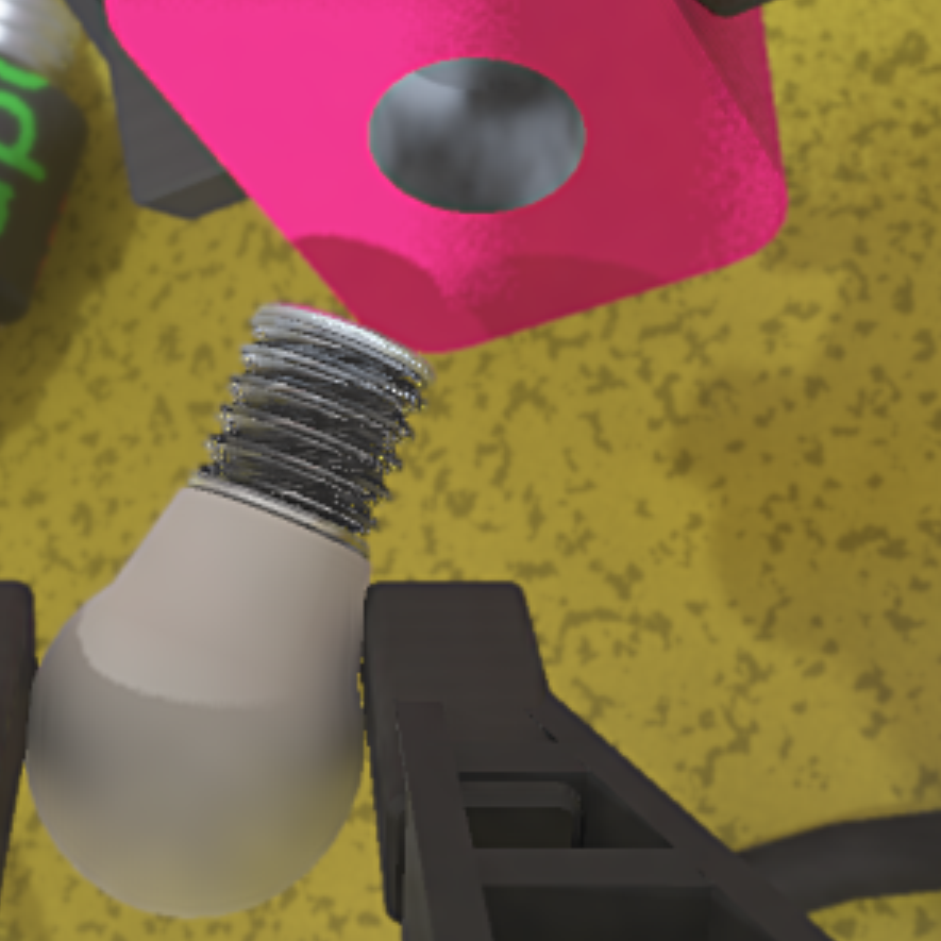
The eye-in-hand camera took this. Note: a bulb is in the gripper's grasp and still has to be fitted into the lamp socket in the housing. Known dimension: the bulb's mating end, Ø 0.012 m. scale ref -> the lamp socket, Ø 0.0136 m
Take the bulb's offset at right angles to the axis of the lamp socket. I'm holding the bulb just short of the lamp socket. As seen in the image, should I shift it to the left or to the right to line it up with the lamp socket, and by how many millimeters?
To the right, 7 mm
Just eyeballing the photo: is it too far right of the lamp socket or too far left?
It's too far left.
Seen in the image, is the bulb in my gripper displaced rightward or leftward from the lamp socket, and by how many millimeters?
Leftward, 7 mm
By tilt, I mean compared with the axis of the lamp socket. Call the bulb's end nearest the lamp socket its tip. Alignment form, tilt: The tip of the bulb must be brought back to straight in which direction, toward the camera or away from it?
The tip must be brought back 27.7° away from the camera.
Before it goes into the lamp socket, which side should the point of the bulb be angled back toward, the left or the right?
It should be angled back toward the left.
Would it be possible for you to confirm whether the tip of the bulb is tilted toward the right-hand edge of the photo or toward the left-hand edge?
It is tilted toward the right-hand edge.
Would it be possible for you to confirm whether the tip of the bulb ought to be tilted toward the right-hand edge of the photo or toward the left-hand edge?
It ought to be tilted toward the left-hand edge.
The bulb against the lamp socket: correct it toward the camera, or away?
toward the camera
